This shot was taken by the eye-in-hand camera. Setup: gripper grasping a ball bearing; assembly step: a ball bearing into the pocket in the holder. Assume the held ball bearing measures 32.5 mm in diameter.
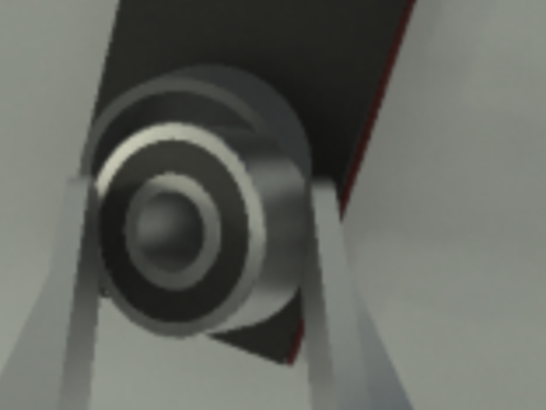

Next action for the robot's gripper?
Tilt the ball bearing's tail end 17.5° right and 11.4° down in the image, pivoting on its leading end. Move the ball bearing 9.5 mm left and 4.2 mm up in the image. Then push it straight in.
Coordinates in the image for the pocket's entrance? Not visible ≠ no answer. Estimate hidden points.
[181, 189]
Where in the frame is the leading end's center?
[225, 227]
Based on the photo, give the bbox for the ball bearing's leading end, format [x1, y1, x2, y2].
[145, 127, 314, 326]
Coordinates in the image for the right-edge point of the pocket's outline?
[277, 196]
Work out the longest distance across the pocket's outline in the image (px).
197 px
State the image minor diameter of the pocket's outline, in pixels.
181 px
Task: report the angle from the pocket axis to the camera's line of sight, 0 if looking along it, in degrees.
22.4°
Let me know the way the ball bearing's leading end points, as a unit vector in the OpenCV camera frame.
[0.54, -0.05, 0.84]
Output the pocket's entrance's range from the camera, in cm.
17.4 cm
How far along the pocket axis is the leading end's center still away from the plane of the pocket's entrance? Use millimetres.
6.5 mm
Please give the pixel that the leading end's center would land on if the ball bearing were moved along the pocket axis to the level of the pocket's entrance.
[235, 217]
